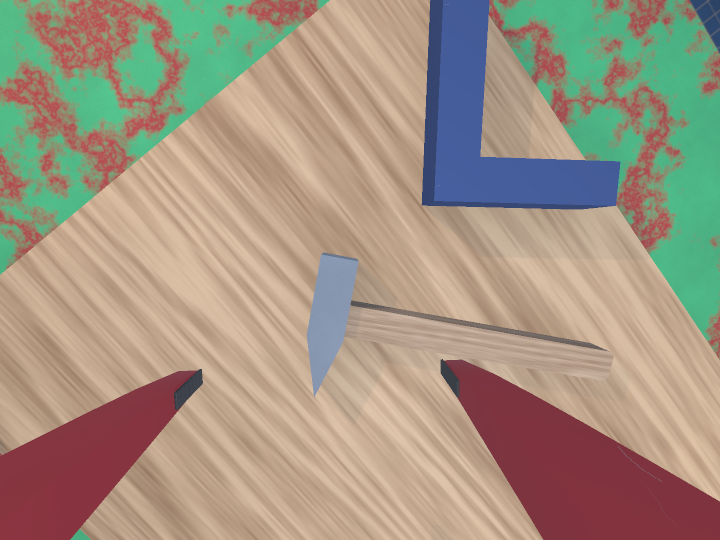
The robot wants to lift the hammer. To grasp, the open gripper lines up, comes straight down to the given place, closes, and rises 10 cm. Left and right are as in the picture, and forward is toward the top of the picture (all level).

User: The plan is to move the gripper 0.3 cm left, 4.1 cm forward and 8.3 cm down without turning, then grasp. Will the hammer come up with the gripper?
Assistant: No

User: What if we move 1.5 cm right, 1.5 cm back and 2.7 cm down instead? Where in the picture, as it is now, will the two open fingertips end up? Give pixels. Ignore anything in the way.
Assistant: [261, 382] and [454, 373]

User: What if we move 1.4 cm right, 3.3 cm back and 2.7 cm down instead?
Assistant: [260, 417] and [450, 408]
